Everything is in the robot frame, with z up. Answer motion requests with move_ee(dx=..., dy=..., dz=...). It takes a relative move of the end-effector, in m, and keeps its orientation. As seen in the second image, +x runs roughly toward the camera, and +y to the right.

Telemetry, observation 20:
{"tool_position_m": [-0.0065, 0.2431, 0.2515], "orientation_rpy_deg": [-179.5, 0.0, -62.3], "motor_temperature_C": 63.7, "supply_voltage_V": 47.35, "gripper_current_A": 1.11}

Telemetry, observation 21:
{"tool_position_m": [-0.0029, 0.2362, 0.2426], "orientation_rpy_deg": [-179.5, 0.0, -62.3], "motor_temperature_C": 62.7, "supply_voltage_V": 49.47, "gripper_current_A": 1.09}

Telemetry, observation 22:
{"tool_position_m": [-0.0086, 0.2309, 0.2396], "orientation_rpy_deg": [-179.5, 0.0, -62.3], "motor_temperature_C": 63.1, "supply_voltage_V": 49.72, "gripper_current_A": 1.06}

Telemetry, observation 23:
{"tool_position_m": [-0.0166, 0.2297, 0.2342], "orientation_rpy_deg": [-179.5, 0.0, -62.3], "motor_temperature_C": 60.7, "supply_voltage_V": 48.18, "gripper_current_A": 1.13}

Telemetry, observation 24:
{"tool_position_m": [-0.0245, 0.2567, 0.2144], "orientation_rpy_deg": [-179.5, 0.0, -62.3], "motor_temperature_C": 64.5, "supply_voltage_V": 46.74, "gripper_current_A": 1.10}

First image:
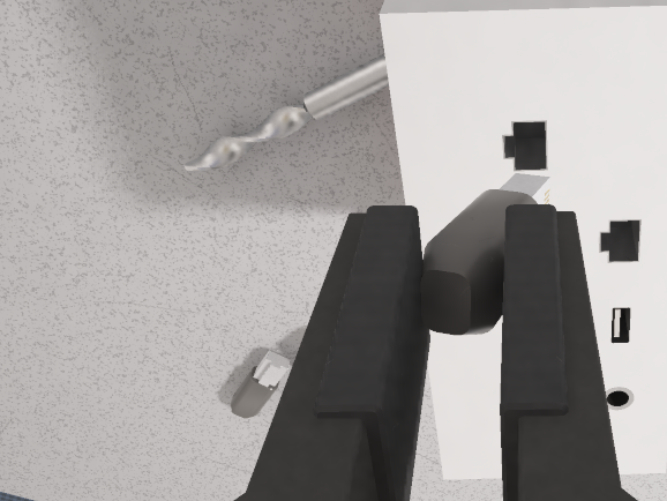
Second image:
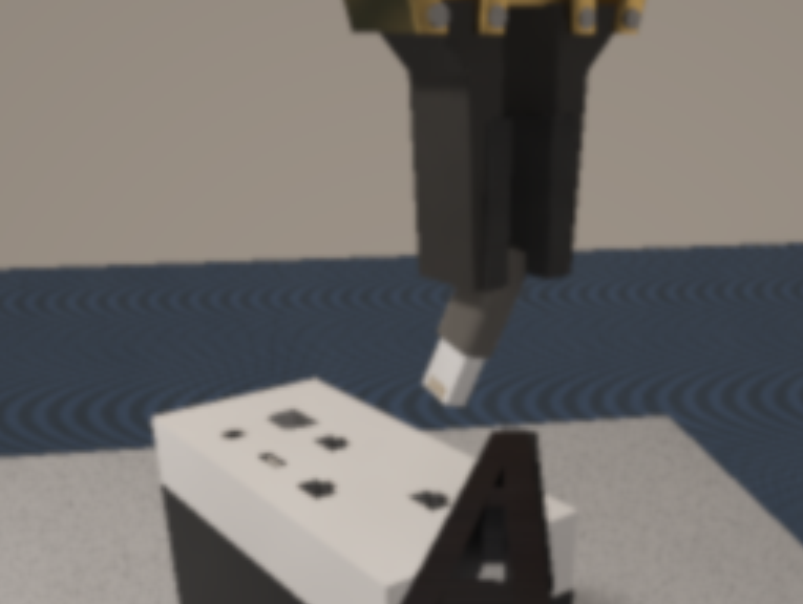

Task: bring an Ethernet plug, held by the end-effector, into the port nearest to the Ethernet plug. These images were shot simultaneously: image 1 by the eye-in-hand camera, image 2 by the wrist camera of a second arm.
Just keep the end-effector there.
move_ee(dx=0.0000, dy=0.0000, dz=0.0000)
